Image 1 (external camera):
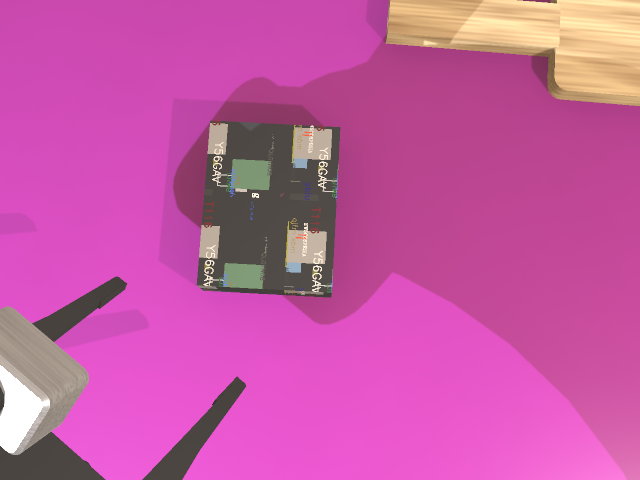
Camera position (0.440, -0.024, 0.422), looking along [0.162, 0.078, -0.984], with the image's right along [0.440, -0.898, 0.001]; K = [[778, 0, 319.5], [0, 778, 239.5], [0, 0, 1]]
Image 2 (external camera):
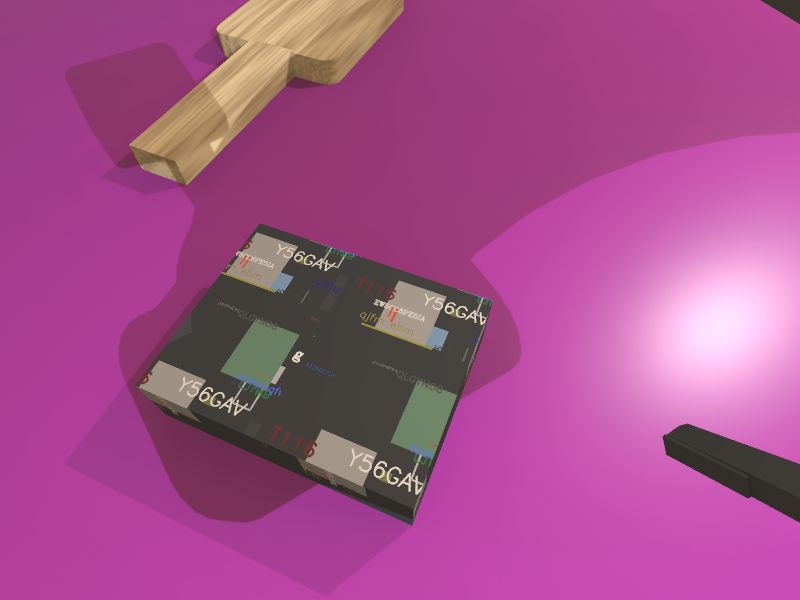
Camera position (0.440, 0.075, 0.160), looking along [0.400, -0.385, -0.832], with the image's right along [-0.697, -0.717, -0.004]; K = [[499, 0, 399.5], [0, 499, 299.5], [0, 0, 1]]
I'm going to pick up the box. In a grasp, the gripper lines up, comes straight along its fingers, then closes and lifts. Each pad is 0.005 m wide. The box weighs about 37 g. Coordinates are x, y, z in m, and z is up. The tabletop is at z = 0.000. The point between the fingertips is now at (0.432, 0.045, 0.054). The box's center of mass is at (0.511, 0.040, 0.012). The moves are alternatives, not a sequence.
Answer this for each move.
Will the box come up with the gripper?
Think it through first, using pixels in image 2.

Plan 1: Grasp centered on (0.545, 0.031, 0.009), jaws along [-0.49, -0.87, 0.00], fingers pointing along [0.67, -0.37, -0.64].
Open fingertips: (193, 308) and (377, 269)
Their height above the table: 0.009 m
Way in: a finger hits the box at (177, 338).
Answer: No

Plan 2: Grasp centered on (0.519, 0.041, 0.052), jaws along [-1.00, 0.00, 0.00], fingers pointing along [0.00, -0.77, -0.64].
Open fingertips: (217, 208) and (370, 354)
Their height above the table: 0.052 m
Way in: clear.
Between the pads: nothing. They close 0.034 m to the side of it.
Answer: No
